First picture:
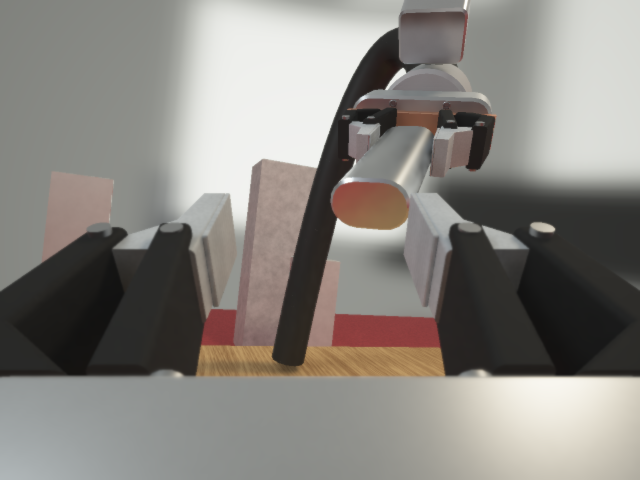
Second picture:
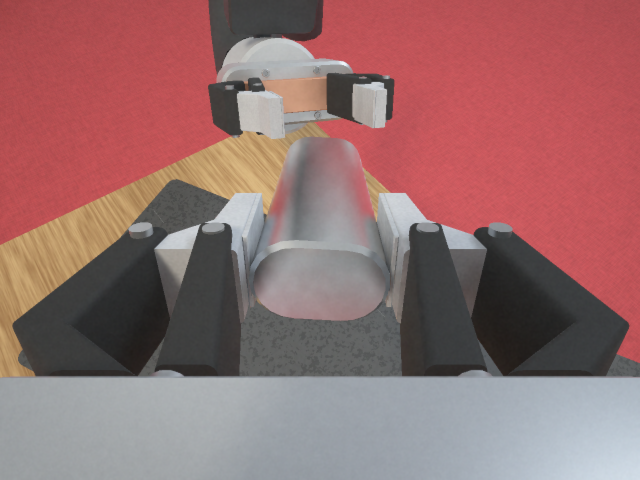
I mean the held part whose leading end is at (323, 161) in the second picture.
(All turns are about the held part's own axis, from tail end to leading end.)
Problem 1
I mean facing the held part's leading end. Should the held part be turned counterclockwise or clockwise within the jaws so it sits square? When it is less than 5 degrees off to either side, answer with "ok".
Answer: ok

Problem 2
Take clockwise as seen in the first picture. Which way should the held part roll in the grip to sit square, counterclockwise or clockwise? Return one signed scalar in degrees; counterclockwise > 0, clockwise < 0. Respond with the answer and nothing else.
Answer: -3

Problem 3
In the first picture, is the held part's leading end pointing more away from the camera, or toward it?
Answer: Toward
